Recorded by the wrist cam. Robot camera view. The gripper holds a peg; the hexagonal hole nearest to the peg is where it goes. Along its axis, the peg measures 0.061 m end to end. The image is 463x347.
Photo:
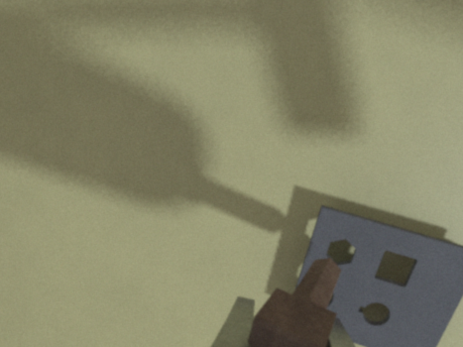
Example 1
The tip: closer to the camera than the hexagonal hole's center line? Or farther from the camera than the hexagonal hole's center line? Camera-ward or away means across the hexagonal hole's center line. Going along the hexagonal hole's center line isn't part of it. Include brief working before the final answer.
Tip at (325, 271), hexagonal hole at (340, 252)
Gap along the axis ≈ 14.2 mm
Pushed straight in, it lands at (326, 258)
Its miss has a component of 5.9 px farther from the camera
Scale that way ≈ 2.05 px/mm
Offset = 5.9 / 2.05 = 2.9 mm
So: Farther

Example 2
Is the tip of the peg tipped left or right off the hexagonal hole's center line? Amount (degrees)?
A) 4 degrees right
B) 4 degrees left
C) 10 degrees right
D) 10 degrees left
C

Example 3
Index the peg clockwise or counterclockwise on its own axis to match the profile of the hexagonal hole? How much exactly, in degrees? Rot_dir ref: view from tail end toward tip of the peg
0 degrees

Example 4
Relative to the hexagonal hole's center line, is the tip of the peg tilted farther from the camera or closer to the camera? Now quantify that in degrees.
3 degrees farther

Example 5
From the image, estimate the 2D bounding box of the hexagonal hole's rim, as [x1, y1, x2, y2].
[326, 239, 355, 265]

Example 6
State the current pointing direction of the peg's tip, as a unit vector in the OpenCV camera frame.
[0.36, -0.24, 0.90]
